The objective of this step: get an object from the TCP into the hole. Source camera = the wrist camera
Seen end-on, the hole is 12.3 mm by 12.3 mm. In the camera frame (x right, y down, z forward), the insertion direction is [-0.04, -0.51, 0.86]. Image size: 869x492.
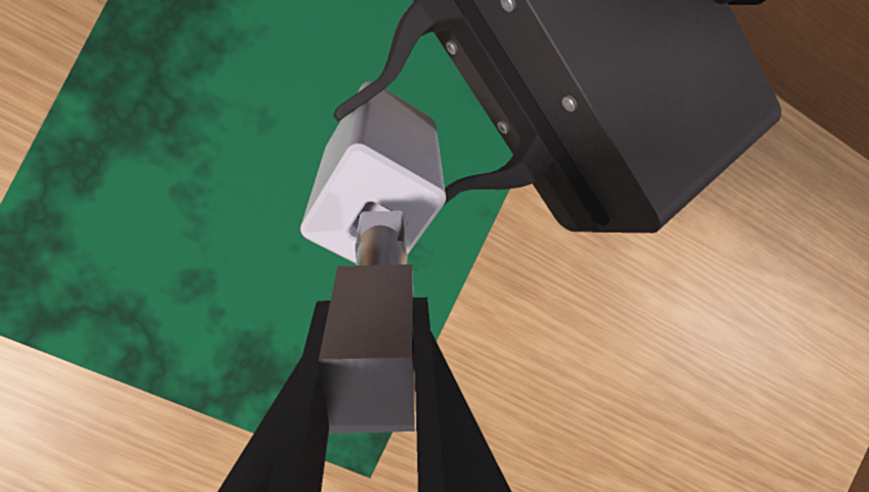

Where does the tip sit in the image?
x=383, y=230

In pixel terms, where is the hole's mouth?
x=376, y=227

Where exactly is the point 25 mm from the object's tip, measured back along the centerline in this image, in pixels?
x=378, y=286

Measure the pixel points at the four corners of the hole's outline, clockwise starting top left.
x=368, y=200, x=407, y=221, x=384, y=254, x=346, y=234

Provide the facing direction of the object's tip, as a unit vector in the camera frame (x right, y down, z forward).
[-0.03, -0.52, 0.85]

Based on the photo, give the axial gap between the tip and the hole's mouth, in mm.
8.4

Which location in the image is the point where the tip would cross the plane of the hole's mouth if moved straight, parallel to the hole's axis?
x=384, y=214

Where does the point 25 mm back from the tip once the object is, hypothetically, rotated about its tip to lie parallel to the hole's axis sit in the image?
x=380, y=284

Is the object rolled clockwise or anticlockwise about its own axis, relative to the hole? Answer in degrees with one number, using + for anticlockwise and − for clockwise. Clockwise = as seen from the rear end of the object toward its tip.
34

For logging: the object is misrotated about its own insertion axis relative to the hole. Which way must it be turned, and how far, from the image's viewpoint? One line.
clockwise 34 degrees

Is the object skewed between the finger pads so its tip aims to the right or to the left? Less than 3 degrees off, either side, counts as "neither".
neither

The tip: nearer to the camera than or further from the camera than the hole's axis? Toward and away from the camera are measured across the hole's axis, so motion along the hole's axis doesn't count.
Nearer

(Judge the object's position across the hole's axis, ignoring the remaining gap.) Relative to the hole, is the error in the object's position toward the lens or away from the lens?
Toward the lens

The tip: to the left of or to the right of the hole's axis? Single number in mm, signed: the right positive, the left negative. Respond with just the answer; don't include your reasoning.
1.9

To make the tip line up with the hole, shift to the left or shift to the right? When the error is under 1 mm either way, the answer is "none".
Left

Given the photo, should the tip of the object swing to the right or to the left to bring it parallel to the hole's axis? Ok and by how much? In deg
1 degree left

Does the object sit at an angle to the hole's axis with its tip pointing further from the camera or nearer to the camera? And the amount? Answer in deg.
1 degree nearer

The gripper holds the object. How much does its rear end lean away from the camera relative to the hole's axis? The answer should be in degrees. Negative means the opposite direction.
1

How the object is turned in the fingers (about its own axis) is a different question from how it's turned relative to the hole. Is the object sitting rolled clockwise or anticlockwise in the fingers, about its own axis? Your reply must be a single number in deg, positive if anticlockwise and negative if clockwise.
0

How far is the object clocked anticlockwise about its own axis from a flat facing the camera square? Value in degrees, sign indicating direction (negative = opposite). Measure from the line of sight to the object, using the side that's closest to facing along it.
7
